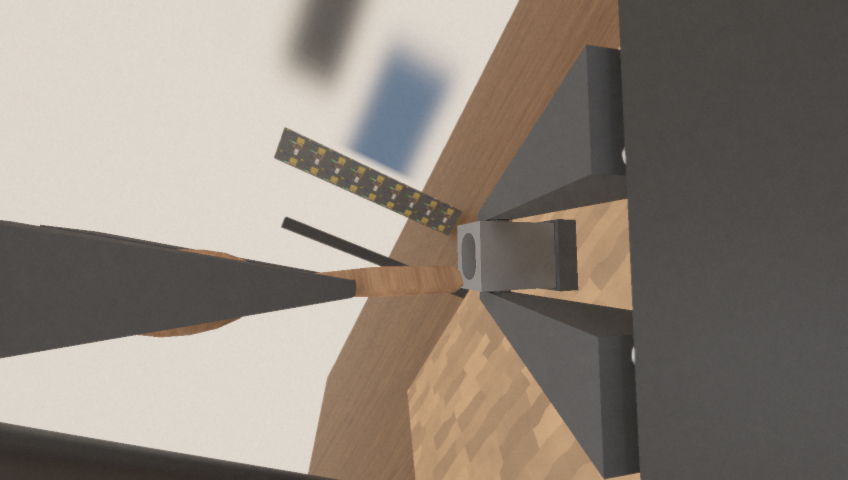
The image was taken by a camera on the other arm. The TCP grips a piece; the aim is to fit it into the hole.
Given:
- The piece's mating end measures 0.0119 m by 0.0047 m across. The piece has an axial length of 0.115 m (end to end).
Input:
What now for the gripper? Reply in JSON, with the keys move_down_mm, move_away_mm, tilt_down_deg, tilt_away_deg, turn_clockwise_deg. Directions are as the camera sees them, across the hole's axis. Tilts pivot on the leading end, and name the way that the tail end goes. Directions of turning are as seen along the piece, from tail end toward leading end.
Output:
{"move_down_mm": -9.1, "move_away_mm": -0.3, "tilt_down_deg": 0, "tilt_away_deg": 5, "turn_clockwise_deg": 30}

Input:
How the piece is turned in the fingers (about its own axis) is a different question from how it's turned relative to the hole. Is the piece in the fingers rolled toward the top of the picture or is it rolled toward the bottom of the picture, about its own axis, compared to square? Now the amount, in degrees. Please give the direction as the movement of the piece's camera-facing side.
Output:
30° up
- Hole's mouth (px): (468, 256)
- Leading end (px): (460, 278)
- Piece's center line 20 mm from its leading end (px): (416, 280)
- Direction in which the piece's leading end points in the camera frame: [0.91, 0.01, 0.42]
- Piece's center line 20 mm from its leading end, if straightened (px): (414, 280)
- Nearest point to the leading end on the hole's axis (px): (459, 256)
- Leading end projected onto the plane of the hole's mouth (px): (468, 277)
